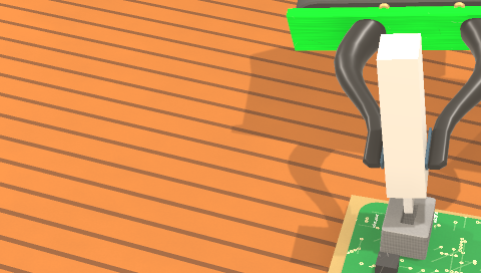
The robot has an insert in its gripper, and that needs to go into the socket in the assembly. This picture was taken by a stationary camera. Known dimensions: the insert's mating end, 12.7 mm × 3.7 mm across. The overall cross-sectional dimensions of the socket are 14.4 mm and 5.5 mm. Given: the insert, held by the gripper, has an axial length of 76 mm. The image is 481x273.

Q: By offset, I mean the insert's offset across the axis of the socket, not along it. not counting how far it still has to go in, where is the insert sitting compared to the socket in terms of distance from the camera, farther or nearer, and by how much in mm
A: farther, 2.9 mm
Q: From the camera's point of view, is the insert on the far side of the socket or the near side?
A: The far side
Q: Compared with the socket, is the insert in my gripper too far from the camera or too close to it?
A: It's too far from the camera.
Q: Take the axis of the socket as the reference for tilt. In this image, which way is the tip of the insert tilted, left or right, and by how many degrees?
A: Right, 8 degrees
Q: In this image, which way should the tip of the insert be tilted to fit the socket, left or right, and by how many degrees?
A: Left, 8 degrees
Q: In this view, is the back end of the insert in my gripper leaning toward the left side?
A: Yes
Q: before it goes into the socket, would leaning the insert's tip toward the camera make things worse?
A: yes
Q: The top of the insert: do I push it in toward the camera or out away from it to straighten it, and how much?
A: In toward the camera, 2 degrees
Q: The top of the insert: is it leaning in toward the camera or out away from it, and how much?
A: Out away from the camera, 2 degrees
